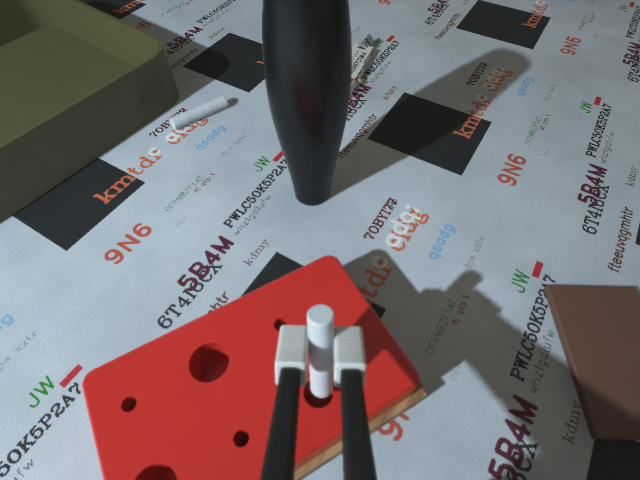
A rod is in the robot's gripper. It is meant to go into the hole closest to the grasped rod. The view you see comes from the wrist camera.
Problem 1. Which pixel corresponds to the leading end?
(321, 387)

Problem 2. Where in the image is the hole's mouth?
(318, 392)

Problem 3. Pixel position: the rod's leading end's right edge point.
(333, 387)

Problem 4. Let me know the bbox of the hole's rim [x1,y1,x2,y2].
[303, 377, 333, 408]

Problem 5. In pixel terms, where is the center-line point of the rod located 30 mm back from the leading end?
(320, 332)

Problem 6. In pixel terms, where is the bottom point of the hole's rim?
(318, 408)

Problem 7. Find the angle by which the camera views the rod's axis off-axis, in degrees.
30°

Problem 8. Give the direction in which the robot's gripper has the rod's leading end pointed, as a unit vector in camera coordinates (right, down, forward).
[0.01, 0.77, 0.64]

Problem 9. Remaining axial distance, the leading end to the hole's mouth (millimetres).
Unclear when looking along the axis: probably 0 to 14 mm. A look from the side would settle it.

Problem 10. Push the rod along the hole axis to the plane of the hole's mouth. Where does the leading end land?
(321, 390)

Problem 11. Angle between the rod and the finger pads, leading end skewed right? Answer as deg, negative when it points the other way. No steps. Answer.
1

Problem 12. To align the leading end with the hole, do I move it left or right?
Left

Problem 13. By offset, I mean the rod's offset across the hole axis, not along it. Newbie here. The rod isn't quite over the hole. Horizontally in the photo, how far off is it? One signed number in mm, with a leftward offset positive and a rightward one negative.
-1.2 mm

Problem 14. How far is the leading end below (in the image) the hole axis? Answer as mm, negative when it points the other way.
-0.6

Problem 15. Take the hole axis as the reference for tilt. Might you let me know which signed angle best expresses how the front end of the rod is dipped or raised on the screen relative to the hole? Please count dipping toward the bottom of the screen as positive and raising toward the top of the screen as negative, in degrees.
+15°

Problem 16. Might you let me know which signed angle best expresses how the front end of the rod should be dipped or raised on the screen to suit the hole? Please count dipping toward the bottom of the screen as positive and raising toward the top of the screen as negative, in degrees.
-15°
